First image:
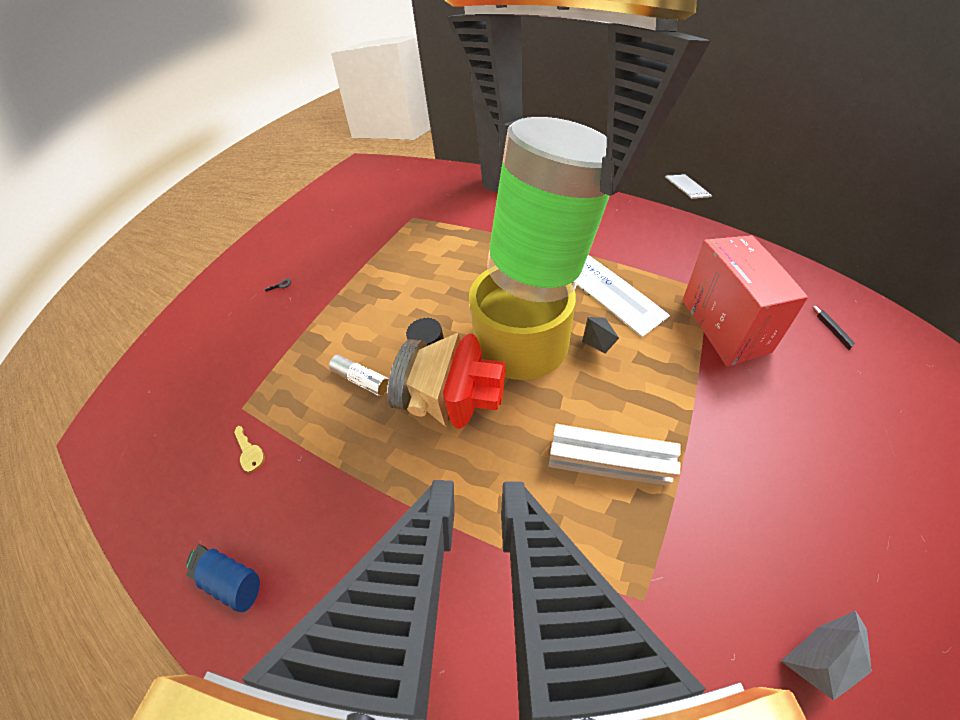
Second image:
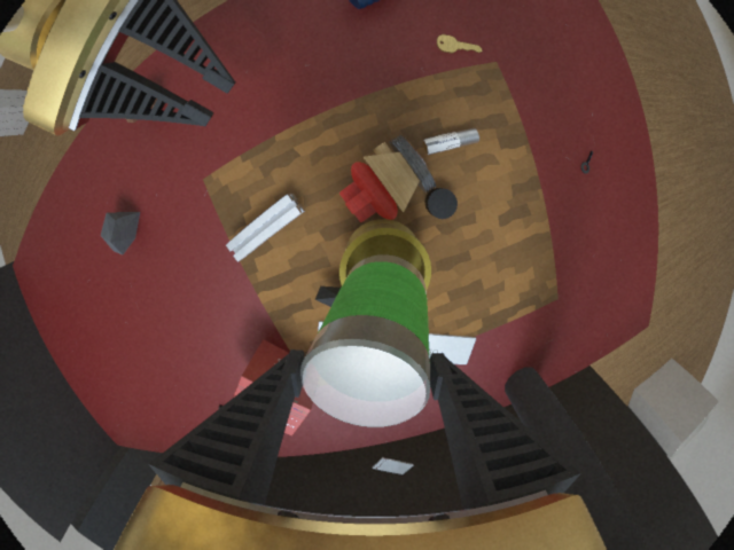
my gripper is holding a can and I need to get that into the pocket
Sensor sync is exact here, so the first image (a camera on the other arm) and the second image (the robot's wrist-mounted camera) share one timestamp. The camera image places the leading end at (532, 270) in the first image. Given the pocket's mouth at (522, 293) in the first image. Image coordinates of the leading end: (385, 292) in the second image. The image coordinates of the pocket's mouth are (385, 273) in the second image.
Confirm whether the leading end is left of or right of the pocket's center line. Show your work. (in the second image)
Leading end at (385, 292), pocket at (385, 273)
Gap along the axis ≈ 15.2 mm
Pushed straight in, it lands at (384, 284)
Its miss has a component of 2.9 px left
Scale that way ≈ 1.27 px/mm
Offset = 2.9 / 1.27 = 2.3 mm
So: left

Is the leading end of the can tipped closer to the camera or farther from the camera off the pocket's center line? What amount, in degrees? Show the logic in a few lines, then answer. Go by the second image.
Leading end at (385, 292)
50 mm back along its center line: (376, 333)
If it were straight, that would be at (389, 326)
The difference has a component of 5.7 px farther from the camera
At about 1.47 px/mm, that's 5.7 / 1.47 = 3.9 mm
Its rear end leans asin(3.9 / 50) = 4° that way, so its leading end points closer to the camera
So: closer, 4°

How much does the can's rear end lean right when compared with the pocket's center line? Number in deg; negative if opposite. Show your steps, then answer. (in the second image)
Leading end at (385, 292)
50 mm back along its center line: (376, 333)
If it were straight, that would be at (389, 326)
The difference has a component of 14.0 px left
At about 1.73 px/mm, that's 14.0 / 1.73 = 8.1 mm
Its rear end leans asin(8.1 / 50) = 9° that way, so its leading end points right
So: -9

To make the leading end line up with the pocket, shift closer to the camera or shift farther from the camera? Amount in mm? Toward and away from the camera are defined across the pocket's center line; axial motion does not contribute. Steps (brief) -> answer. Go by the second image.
The second image: leading end at (385, 292), pocket at (385, 273)
The first image: leading end at (532, 270), pocket at (522, 293)
Let g be the gap along the axis, d the offset away from the second image's camera, and s the offset to the right in the second image
s ≈ -2.3 mm
In the second image it looks 13.3 mm out along the axis: 0.33 g + 0.94 d + 0.02 s = 13.3
In the first image it looks 15.2 mm out along the axis: 0.73 g + 0.56 d + 0.39 s = 15.2
Solving: g = 15.3 mm, d = 8.8 mm
So: closer, 8.8 mm

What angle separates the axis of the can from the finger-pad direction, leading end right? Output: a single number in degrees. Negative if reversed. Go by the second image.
8

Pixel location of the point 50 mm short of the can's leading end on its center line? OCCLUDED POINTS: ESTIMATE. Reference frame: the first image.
(548, 208)

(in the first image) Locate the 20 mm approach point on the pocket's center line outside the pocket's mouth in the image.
(522, 271)

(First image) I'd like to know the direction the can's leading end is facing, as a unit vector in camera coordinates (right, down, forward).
[-0.10, 0.56, 0.82]

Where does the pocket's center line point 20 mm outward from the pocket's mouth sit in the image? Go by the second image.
(387, 283)

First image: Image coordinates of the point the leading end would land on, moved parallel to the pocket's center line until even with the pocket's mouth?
(532, 288)

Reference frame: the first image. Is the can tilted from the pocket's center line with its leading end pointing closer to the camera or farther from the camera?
farther

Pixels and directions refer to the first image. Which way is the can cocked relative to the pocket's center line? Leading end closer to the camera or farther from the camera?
farther
